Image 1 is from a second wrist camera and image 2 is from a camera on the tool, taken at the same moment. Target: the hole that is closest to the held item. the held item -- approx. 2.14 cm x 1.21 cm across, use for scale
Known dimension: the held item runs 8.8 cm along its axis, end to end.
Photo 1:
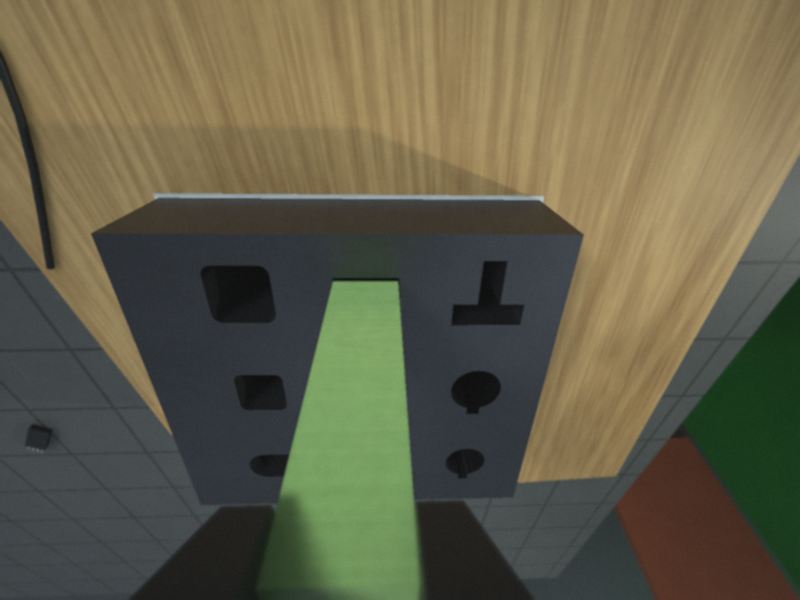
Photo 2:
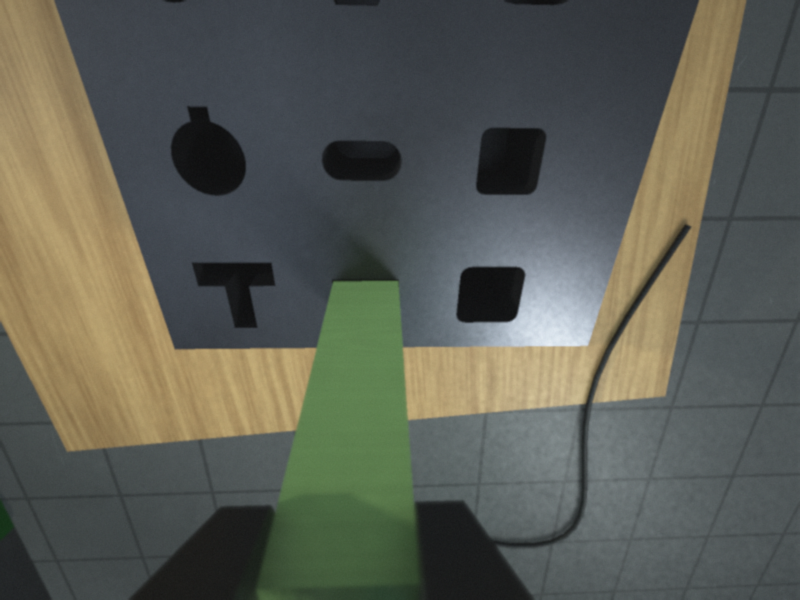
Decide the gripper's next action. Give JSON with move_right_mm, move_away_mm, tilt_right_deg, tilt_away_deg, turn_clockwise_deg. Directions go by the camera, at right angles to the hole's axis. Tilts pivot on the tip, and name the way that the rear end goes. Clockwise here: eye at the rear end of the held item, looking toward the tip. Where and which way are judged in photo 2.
{"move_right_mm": -0.1, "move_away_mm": 0.3, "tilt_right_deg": 0, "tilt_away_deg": 0, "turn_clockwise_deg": 0}
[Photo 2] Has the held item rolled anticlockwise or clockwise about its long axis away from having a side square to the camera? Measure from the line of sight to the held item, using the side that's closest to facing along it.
Anticlockwise
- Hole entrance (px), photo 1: [366, 295]
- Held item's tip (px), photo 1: [366, 297]
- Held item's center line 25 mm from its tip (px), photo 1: [362, 341]
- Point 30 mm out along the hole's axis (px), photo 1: [362, 348]
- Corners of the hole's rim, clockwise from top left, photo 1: [332, 278], [399, 277], [399, 311], [335, 311]
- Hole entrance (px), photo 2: [366, 296]
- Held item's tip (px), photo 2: [366, 297]
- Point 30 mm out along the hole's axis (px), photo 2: [361, 350]
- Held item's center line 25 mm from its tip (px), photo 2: [362, 340]
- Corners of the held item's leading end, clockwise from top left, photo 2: [333, 281], [398, 281], [397, 312], [335, 312]
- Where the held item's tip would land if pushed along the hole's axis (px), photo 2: [366, 295]
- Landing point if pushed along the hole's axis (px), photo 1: [366, 295]
